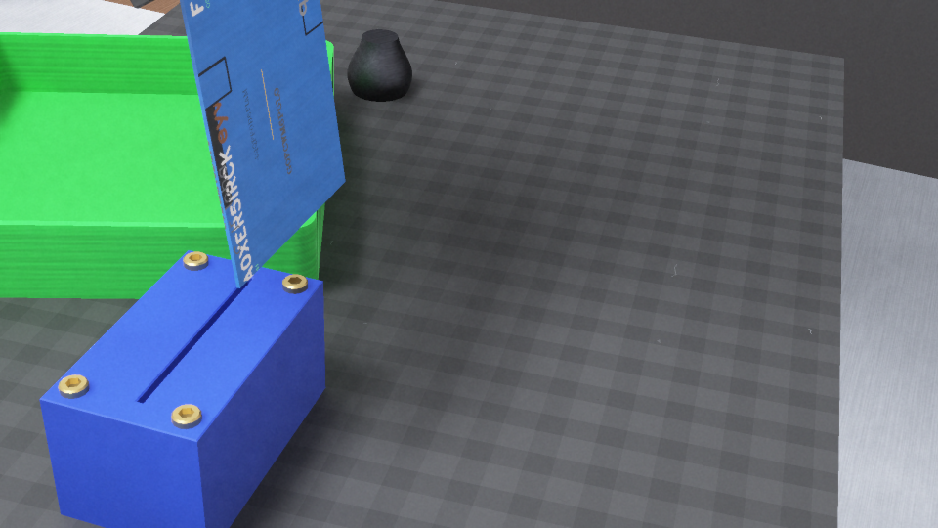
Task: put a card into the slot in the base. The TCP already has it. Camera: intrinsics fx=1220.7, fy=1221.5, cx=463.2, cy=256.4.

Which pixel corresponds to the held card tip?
(295,231)
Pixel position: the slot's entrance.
(198,334)
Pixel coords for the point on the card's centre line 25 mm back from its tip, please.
(279,136)
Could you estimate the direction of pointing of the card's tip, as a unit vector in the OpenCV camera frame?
[0.08, 0.86, 0.50]
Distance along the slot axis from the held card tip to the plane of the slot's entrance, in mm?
24.4 mm
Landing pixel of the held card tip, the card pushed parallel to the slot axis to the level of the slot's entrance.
(298,314)
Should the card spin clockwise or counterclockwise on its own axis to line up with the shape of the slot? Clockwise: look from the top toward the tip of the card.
counterclockwise
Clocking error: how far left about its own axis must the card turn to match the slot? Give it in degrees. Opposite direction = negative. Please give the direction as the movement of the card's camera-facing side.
-2.7
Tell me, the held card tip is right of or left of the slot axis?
right
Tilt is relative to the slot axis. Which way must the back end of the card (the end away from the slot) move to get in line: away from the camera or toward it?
Toward it
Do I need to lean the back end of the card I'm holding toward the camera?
Yes.
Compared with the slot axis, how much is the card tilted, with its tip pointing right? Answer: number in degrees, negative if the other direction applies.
6.3
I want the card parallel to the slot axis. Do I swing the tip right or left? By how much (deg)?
6.3 degrees left
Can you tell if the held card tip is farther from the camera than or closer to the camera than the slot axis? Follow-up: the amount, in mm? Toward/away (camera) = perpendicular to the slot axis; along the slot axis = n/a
5.8 mm farther
